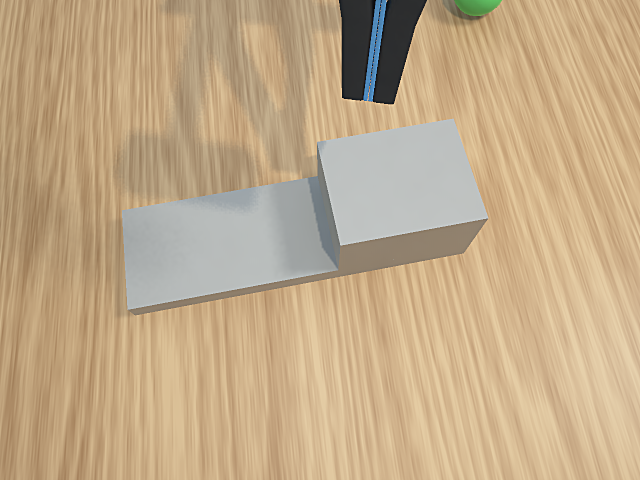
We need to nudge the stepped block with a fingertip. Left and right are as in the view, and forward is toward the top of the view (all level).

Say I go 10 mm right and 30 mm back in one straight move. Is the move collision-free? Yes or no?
Yes
